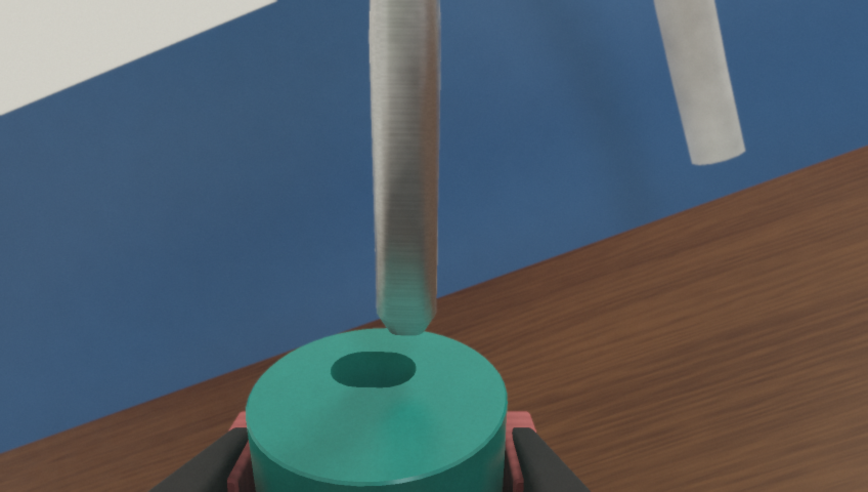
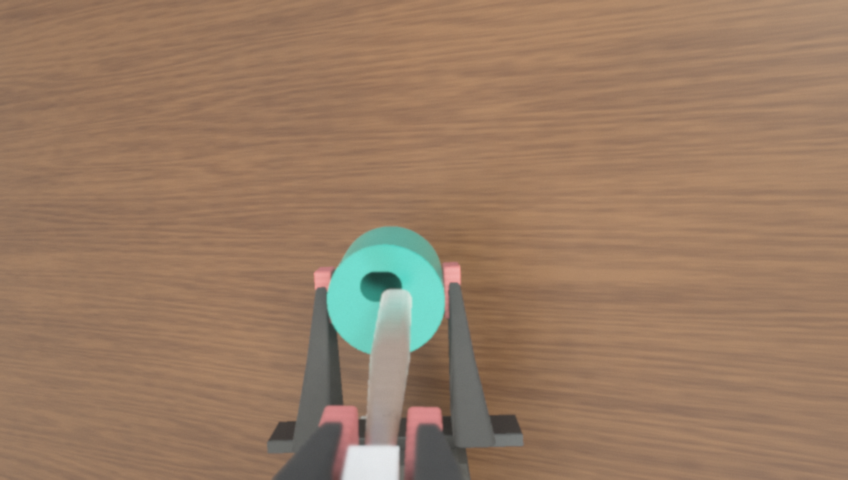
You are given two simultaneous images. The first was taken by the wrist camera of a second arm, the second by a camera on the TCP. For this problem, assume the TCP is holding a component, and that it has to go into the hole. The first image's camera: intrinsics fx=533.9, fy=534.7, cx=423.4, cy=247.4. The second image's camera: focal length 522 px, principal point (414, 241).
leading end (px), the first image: (406, 329)
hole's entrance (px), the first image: (373, 368)
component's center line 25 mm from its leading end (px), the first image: (405, 205)
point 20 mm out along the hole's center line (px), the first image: (369, 276)
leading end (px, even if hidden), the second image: (396, 295)
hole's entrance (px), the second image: (381, 286)
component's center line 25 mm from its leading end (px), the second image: (394, 320)
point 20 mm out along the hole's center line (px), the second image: (376, 303)
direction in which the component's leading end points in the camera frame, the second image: [0.01, -0.25, 0.97]
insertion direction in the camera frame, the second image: [0.02, -0.23, 0.97]
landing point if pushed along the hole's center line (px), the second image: (397, 287)
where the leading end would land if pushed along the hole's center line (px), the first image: (407, 370)
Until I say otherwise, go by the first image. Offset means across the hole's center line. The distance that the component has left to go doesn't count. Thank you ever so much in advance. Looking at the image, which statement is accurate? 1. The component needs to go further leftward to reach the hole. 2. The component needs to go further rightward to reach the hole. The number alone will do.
1
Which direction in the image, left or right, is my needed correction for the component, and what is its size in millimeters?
Left, 6.7 mm
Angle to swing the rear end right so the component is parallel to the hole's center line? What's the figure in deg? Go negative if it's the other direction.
-1
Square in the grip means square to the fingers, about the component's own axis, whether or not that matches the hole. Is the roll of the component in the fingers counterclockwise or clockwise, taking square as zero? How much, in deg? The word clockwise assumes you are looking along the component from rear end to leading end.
0°
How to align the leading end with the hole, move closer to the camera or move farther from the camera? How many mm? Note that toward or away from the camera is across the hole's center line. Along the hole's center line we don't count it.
1.1 mm farther
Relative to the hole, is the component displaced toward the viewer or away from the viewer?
Toward the viewer
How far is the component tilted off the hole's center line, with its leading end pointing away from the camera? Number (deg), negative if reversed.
1
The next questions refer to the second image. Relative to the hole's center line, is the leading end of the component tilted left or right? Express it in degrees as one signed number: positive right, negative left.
-1
